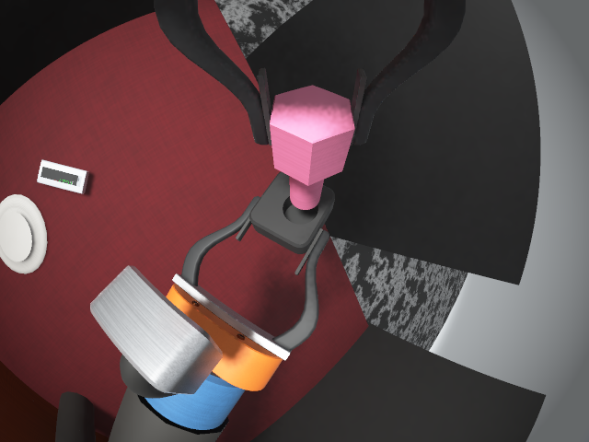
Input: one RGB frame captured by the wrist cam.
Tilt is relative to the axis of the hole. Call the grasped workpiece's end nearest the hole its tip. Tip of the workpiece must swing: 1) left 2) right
2

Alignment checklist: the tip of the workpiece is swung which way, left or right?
left

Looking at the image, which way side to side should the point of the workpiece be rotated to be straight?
Right

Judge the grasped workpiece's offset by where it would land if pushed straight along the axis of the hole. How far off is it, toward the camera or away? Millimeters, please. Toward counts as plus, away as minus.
-1 mm

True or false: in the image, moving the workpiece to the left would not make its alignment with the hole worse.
True

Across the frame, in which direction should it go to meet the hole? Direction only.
left
